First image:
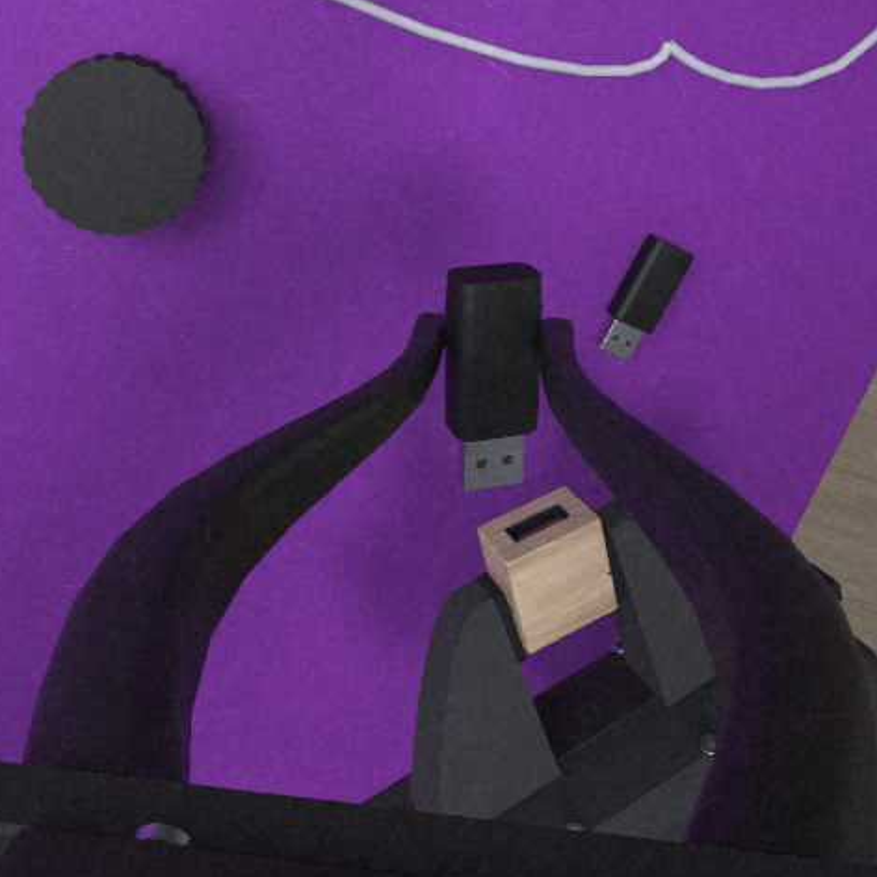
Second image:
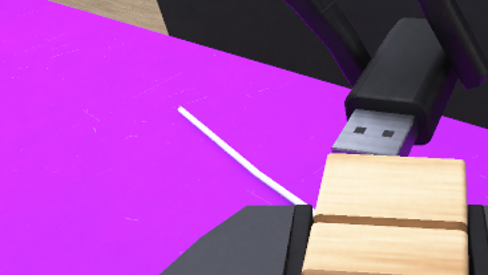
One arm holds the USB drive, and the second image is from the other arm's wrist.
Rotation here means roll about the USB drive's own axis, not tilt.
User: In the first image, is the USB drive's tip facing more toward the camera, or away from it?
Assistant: Away

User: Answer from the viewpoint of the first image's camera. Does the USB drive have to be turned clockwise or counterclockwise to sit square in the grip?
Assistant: Clockwise

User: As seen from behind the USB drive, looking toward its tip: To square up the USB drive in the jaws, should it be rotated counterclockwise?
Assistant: No

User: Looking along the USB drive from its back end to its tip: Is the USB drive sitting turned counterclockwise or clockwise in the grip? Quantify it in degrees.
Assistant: 24° counterclockwise

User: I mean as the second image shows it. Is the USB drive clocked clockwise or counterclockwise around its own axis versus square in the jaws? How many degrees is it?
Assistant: 24° clockwise
